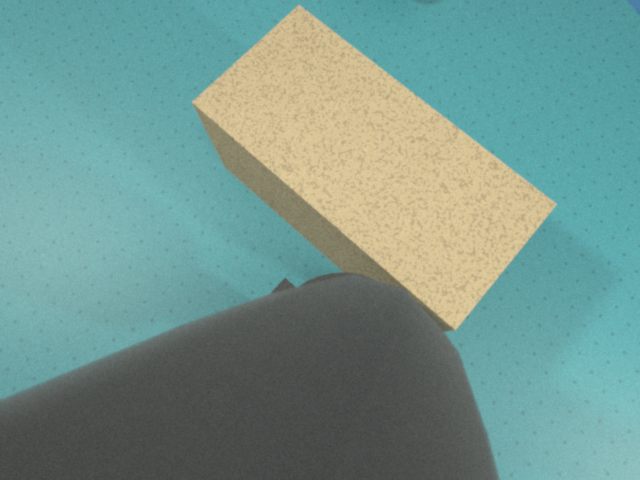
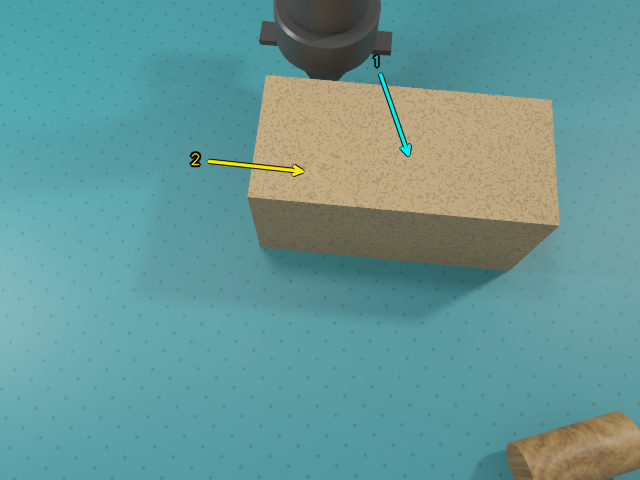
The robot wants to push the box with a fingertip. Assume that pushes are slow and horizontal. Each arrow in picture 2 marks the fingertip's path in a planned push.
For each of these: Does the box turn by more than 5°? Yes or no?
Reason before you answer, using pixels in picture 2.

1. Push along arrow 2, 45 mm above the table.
Center of mass: (395, 179)
Path: (209, 161) to (301, 171)
The line of the push goes through the center of mass.
That leaves almost no lever to turn it.
Answer: No
